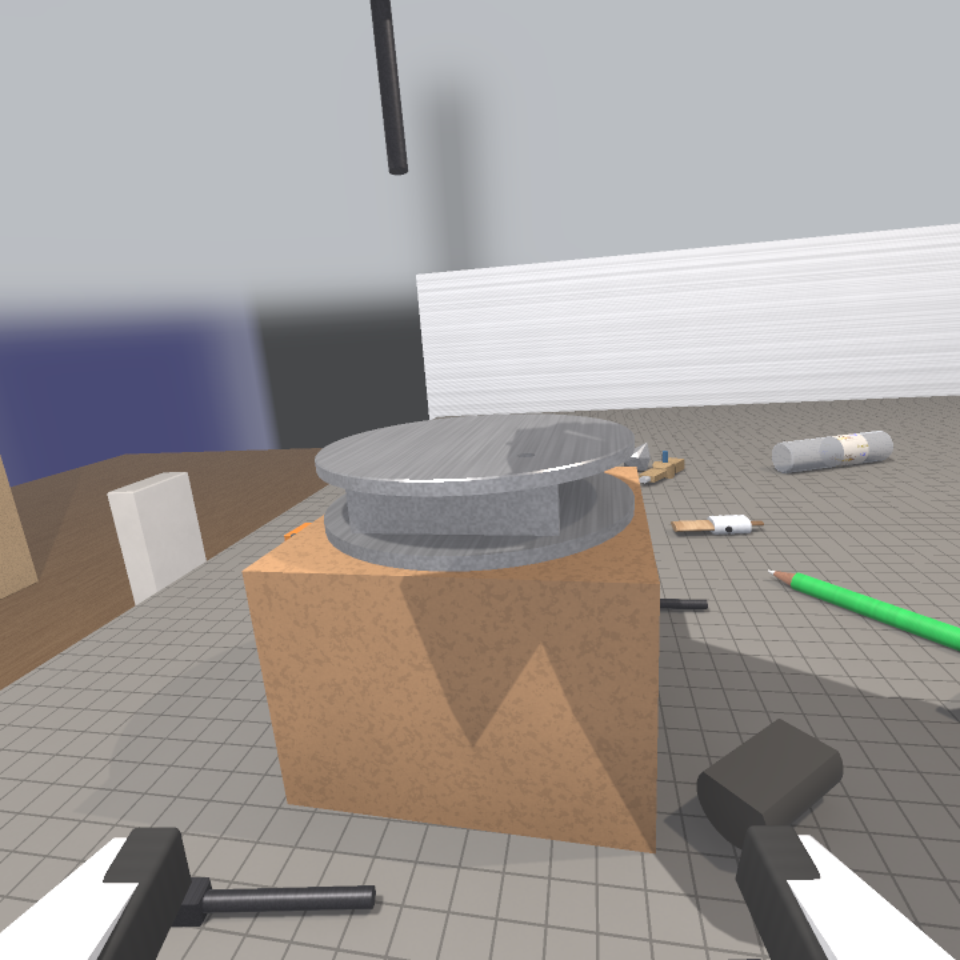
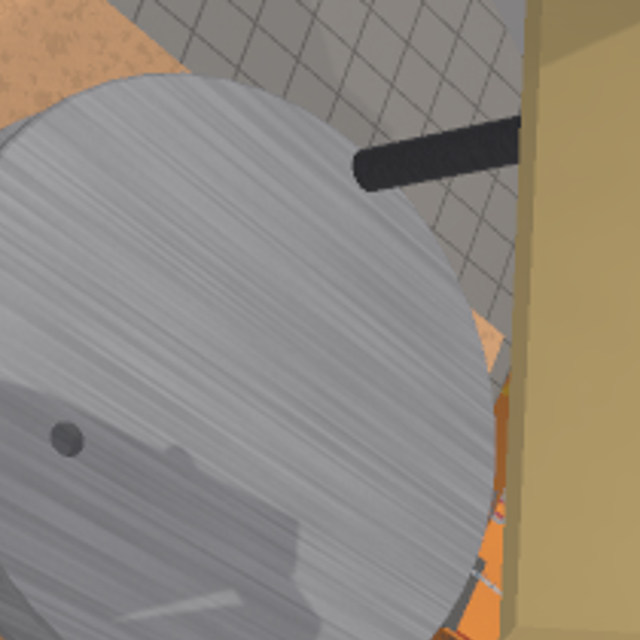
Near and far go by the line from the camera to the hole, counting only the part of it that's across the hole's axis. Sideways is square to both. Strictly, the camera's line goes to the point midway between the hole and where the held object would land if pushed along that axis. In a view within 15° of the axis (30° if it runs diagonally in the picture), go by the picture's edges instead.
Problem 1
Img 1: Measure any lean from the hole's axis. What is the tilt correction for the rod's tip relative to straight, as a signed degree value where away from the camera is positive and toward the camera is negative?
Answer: +7.8°
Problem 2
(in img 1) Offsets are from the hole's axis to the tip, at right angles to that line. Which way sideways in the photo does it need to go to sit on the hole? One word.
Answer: right
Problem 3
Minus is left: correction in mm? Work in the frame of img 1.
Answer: 24.3 mm
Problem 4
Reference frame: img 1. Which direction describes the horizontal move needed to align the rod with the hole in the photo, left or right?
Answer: Right
